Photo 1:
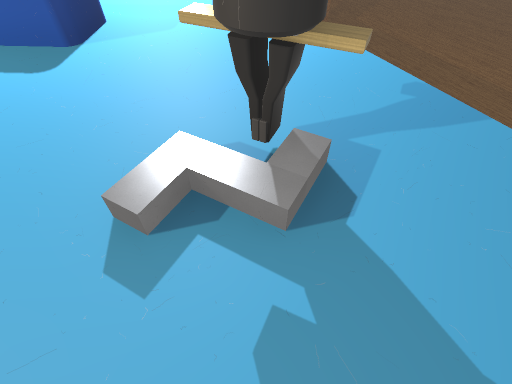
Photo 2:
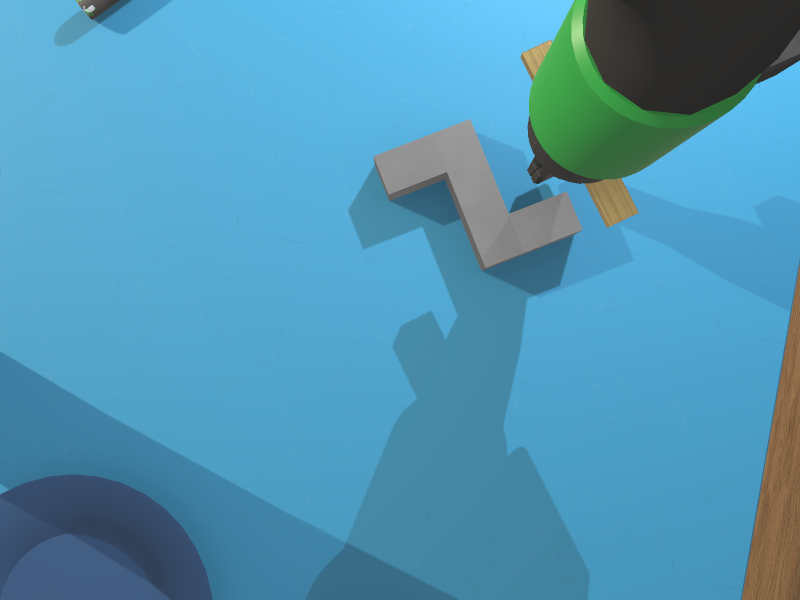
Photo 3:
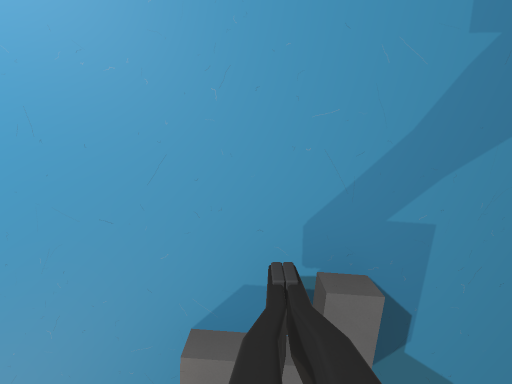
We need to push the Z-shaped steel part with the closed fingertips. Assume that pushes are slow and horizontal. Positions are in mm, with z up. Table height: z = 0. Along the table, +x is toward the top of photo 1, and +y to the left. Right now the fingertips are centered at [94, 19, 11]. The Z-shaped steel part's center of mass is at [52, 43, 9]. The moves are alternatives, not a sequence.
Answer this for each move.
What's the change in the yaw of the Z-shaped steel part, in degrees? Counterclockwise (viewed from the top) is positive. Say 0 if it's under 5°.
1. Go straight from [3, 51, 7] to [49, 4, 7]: 33
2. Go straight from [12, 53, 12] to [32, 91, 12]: -13
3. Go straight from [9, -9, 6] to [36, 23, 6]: 0
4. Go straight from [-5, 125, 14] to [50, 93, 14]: -18
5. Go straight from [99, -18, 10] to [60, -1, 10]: -18
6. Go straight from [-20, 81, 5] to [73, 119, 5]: -27
